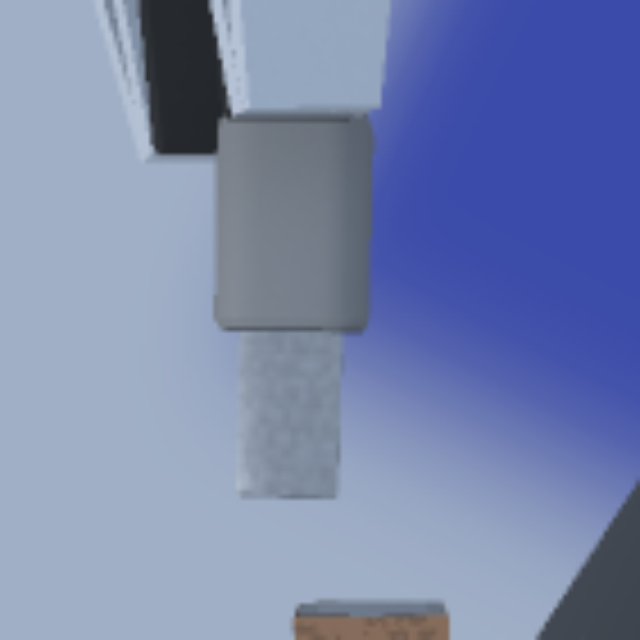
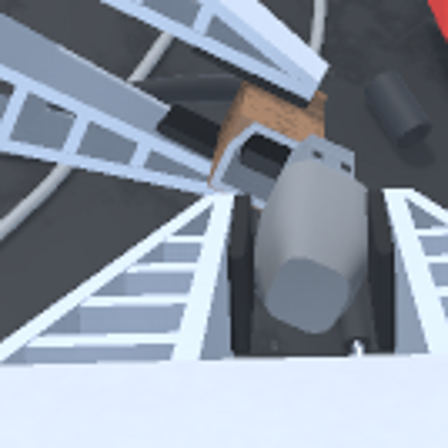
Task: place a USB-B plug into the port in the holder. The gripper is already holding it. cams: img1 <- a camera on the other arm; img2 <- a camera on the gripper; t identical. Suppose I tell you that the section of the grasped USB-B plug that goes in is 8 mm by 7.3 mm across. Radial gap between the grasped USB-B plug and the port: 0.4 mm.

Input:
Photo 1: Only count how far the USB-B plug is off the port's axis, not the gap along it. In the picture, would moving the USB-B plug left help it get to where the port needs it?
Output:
No

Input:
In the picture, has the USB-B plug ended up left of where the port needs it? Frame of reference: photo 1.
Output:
Yes

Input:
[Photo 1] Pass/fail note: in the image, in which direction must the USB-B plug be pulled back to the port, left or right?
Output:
Right

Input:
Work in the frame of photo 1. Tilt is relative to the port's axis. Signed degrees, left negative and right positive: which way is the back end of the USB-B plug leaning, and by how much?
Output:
+2°

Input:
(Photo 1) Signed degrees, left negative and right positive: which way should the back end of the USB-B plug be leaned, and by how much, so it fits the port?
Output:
-2°

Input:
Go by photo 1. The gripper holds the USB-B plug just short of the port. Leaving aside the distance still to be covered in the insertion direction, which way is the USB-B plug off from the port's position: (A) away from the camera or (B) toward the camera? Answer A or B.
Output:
A

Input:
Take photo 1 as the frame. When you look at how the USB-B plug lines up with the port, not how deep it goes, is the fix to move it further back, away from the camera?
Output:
No
